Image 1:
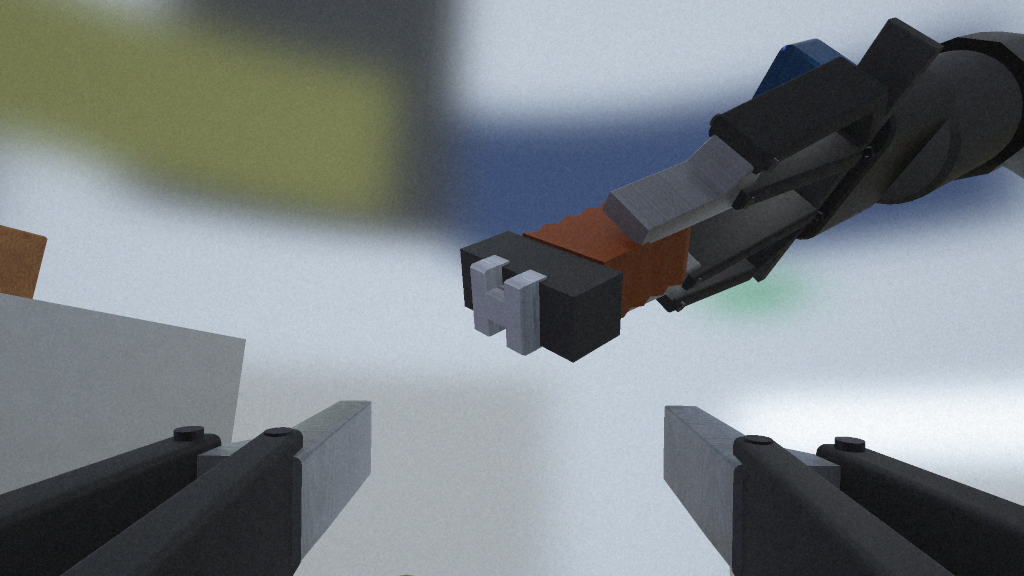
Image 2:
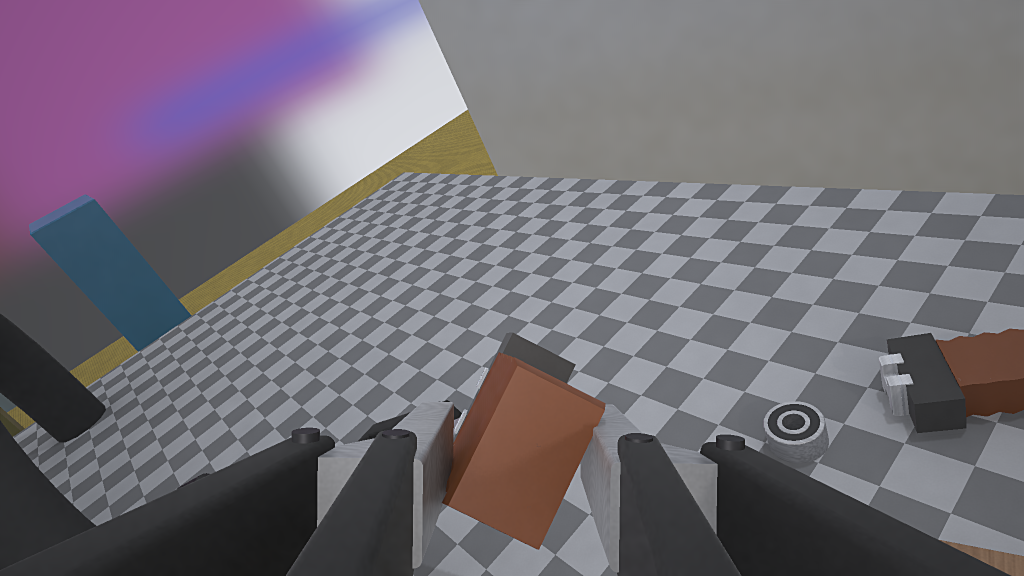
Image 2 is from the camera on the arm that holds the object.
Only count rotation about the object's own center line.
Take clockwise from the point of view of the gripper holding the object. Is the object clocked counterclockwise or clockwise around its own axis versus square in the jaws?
clockwise

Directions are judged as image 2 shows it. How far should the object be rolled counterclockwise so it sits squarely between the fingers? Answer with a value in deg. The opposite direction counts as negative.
26

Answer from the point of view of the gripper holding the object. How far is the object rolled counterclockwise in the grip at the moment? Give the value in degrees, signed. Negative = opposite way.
-26

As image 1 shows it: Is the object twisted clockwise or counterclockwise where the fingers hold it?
counterclockwise
